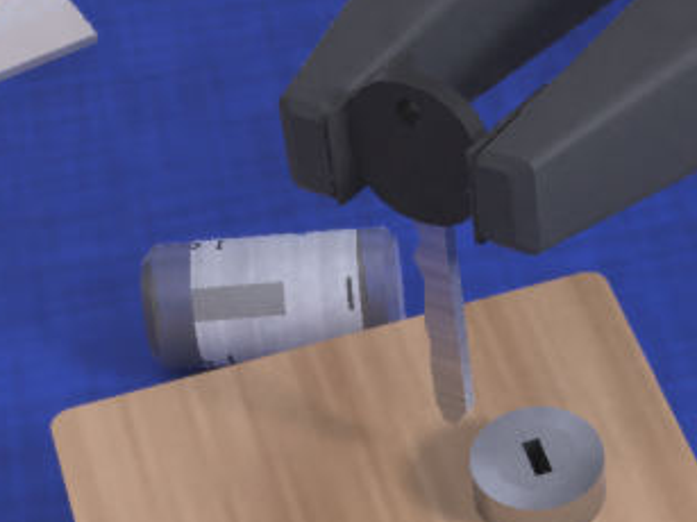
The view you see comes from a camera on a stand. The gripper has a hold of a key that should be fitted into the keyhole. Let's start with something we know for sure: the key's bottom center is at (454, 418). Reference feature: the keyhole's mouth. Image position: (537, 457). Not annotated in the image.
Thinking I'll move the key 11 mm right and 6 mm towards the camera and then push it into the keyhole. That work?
No. Swing the key's tail end 12 degrees towards the camera, pivoting on its bottom. Roll it 41 degrees clockwise, as seen from its tail end. Then make that move, and push it straight in.
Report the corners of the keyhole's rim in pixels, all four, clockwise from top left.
(521, 443), (538, 438), (553, 471), (535, 476)
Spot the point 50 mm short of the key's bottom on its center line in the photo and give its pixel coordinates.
(416, 111)
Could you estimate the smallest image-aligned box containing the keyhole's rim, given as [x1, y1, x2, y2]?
[521, 438, 553, 476]
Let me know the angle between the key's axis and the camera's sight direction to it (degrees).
53 degrees
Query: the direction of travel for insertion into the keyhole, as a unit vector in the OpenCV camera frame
[0.00, 0.63, 0.78]
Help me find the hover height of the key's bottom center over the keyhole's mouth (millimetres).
3 mm
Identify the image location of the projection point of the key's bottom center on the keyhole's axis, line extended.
(536, 442)
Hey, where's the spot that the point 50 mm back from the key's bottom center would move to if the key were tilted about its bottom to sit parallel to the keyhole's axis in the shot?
(423, 158)
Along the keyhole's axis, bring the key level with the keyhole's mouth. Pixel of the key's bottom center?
(456, 433)
